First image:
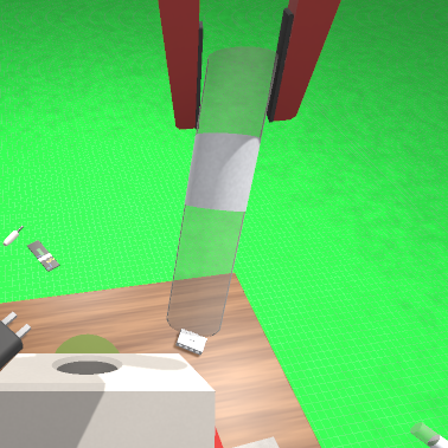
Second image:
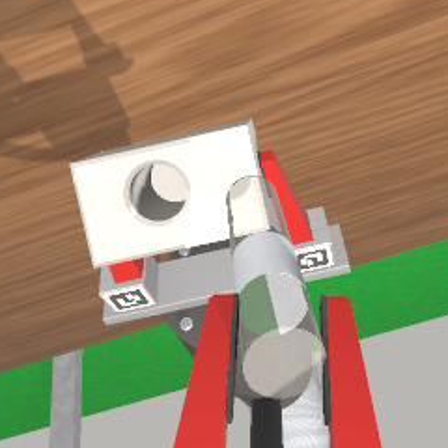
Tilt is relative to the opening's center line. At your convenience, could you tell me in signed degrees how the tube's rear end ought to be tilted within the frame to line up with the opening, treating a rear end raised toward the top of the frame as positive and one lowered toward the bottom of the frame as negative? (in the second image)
+14°
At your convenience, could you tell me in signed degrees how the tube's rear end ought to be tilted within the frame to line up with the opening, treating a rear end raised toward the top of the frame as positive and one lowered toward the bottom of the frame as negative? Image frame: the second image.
+14°
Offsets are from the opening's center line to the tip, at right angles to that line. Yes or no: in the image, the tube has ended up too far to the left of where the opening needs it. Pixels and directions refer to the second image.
No
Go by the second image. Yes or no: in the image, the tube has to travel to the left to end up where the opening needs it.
Yes
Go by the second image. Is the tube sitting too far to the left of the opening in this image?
No
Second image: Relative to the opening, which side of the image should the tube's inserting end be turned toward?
Right
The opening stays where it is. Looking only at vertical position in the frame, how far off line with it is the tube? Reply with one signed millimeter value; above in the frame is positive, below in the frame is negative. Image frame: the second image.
+1.1 mm
